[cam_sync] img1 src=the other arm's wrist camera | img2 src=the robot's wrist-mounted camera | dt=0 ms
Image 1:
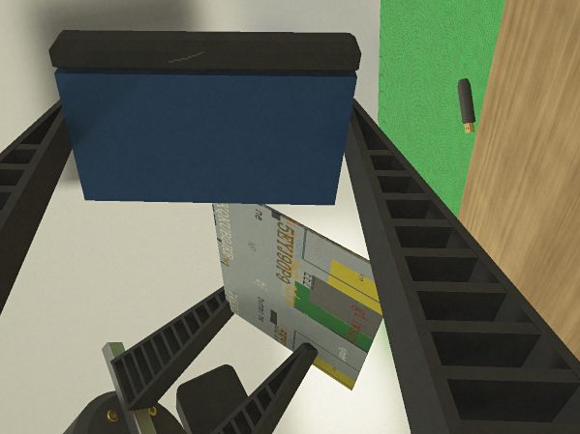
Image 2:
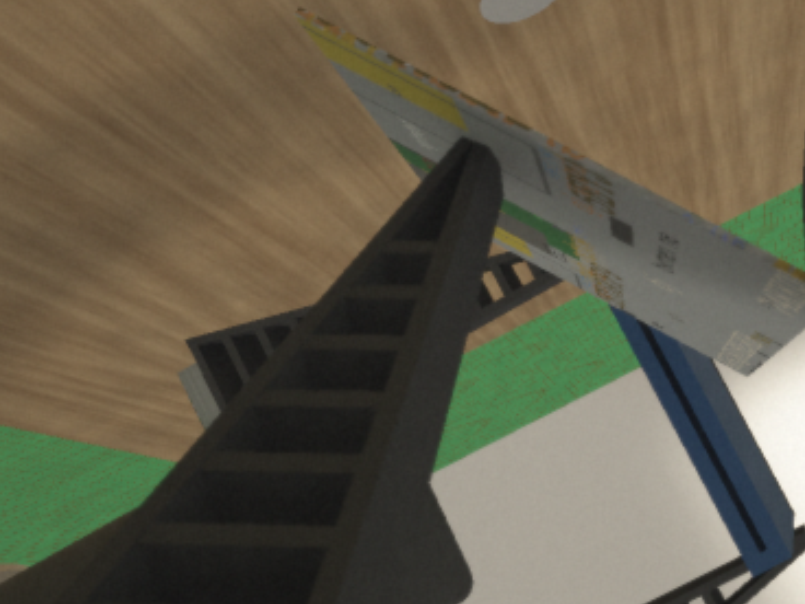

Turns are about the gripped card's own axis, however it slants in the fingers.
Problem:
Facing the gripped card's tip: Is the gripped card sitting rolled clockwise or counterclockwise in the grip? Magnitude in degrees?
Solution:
26.9° counterclockwise
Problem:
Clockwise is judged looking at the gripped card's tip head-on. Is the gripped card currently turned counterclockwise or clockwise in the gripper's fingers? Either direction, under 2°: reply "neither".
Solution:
counterclockwise
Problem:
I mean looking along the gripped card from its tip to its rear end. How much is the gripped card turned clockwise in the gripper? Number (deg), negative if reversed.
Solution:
-26.9
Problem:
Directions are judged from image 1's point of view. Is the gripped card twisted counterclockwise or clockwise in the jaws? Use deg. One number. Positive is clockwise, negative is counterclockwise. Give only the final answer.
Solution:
-26.9
